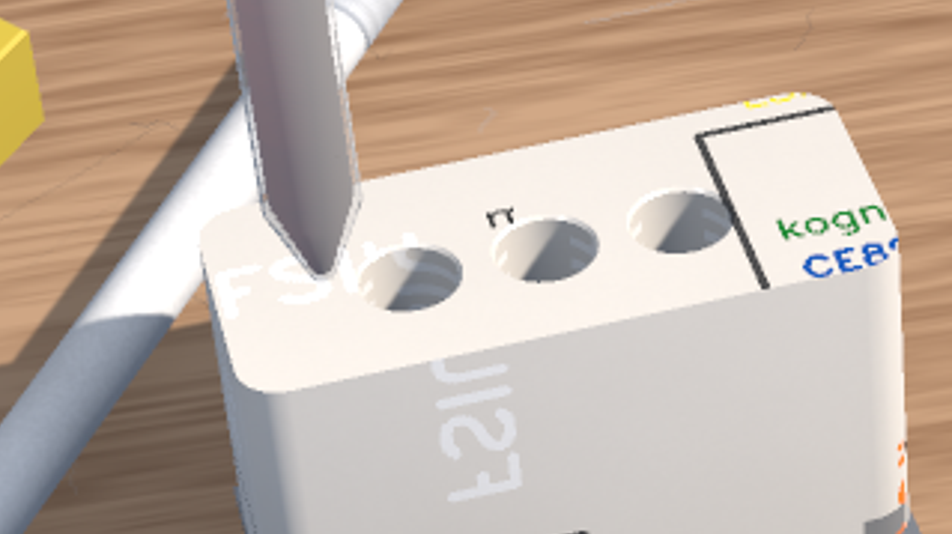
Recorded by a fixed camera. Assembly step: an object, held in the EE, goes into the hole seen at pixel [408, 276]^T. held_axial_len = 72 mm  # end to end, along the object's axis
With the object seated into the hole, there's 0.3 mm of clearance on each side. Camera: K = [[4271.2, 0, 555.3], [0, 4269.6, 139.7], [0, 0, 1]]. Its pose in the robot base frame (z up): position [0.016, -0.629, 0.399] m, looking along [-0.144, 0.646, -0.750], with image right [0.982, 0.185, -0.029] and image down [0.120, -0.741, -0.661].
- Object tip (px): [323, 273]
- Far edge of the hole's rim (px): [404, 245]
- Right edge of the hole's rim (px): [458, 270]
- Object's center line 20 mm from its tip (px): [298, 120]
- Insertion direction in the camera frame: [0.08, 0.79, 0.60]
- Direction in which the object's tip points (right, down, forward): [0.09, 0.80, 0.60]
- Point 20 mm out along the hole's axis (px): [390, 130]
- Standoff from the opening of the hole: 12 mm
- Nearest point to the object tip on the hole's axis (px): [397, 186]
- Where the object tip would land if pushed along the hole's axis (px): [336, 364]
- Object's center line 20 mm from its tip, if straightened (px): [301, 120]

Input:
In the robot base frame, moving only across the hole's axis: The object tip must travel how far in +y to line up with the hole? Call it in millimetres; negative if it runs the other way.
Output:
15

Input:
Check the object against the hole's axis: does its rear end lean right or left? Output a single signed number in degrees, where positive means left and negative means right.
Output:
0.7

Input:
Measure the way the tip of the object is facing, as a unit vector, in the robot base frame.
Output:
[0.10, -0.19, -0.98]

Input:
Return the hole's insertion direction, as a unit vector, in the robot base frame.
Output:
[0.08, -0.18, -0.98]

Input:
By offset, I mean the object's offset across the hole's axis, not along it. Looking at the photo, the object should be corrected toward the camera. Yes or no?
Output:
No

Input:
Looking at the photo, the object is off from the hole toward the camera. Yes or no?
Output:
Yes

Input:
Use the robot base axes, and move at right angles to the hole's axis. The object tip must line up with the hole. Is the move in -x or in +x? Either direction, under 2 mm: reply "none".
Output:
+x
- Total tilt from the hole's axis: 0.8 deg
